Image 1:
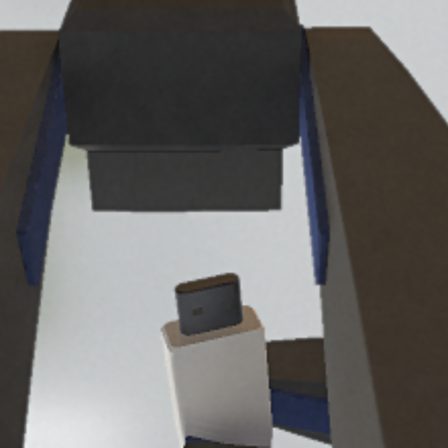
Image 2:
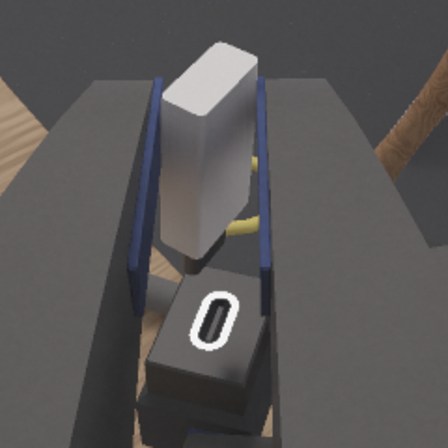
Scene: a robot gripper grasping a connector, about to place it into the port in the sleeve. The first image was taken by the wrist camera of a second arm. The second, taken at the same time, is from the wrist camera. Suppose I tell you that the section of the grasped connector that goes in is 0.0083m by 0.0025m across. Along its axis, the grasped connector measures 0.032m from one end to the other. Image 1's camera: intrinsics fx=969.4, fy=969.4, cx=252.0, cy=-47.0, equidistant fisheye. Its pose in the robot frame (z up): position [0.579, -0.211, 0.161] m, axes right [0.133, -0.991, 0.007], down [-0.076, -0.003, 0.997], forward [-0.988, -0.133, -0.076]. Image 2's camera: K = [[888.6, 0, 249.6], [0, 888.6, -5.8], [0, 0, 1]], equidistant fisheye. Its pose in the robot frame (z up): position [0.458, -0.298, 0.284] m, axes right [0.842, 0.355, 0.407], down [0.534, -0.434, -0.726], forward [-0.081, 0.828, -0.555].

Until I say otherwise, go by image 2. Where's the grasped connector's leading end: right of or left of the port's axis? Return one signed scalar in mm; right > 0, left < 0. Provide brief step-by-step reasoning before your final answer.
Leading end at x=204, y=255, port at x=214, y=320
Gap along the axis ≈ 16.1 mm
Pushed straight in, it lands at x=206, y=327
Its miss has a component of 8.5 px left
Scale that way ≈ 6.85 px/mm
Offset = 8.5 / 6.85 = 1.2 mm
Answer: -1.2
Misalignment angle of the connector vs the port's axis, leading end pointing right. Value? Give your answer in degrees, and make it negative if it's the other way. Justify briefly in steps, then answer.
Leading end at x=204, y=255
30 mm back along its center line: x=210, y=87
If it were straight, that would be at x=199, y=74
The difference has a component of 10.7 px right
At about 9.0 px/mm, that's 10.7 / 9.0 = 1.2 mm
Its rear end leans asin(1.2 / 30) = 2° that way, so its leading end points left
Answer: -2
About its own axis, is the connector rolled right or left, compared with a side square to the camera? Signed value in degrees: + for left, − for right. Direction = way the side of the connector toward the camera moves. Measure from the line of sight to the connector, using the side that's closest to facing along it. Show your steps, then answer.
Across its leading end, its midline runs from x=196, y=250 to x=212, y=259
Square to the camera, that would run from x=194, y=254 to x=213, y=255
So it's rolled about 31° left
Answer: 31
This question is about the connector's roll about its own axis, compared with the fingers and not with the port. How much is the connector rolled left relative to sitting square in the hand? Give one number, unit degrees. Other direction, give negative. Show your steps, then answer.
Across its leading end, its midline runs from x=196, y=250 to x=212, y=259
Square in the fingers, that would run from x=194, y=254 to x=213, y=255
So it's rolled about 31° left
Answer: 31
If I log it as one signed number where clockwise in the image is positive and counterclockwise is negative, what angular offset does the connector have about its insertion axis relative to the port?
16°
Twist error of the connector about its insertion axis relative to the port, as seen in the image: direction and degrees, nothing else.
clockwise 16°
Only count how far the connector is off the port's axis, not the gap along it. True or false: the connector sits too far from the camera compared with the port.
False
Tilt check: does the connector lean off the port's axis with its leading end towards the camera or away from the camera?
Away
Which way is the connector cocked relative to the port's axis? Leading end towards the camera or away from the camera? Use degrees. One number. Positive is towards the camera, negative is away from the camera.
-5
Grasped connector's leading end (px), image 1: x=206, y=282
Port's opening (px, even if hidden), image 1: x=188, y=177
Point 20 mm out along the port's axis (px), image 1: x=194, y=310
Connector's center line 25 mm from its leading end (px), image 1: x=223, y=425
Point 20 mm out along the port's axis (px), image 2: x=213, y=227
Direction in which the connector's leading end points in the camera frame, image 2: [-0.06, 0.81, 0.58]
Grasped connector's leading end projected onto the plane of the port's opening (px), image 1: x=203, y=174
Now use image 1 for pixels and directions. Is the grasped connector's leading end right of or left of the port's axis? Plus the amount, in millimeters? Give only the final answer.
Right, 1.7 mm
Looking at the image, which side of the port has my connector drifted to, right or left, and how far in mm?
Right, 1.7 mm
